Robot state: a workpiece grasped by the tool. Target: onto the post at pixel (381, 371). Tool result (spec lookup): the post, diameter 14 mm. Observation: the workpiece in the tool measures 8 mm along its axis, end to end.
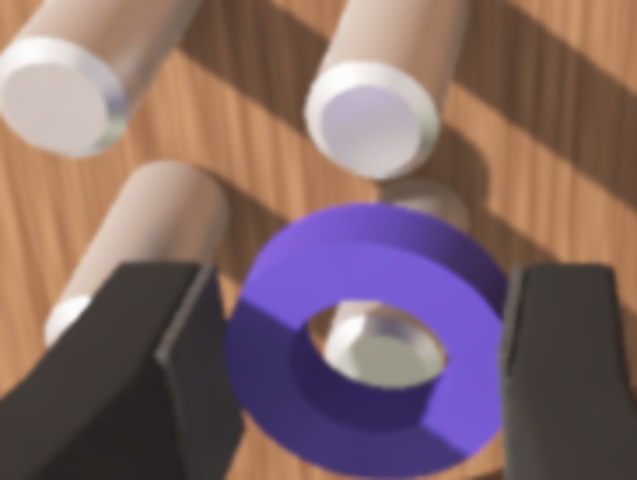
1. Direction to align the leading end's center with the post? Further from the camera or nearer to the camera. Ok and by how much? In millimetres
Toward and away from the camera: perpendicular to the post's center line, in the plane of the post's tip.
further, 16 mm

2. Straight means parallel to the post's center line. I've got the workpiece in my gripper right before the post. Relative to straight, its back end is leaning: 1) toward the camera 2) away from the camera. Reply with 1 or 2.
1

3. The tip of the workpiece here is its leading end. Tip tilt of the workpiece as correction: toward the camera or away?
As correction, the tip should be tilted 3° toward the camera.

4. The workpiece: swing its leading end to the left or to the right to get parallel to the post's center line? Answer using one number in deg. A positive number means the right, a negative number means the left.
-2

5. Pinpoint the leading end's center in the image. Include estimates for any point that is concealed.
[384, 324]

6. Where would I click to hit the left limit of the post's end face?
[337, 360]

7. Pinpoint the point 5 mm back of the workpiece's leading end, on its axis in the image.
[376, 350]

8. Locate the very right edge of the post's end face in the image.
[425, 381]

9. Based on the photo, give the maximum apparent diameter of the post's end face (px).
90 px

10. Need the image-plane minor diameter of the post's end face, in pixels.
68 px

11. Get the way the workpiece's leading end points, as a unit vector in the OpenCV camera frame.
[0.00, -0.55, 0.83]

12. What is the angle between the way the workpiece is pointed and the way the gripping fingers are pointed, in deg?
2°

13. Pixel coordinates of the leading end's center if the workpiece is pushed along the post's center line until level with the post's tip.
[401, 260]
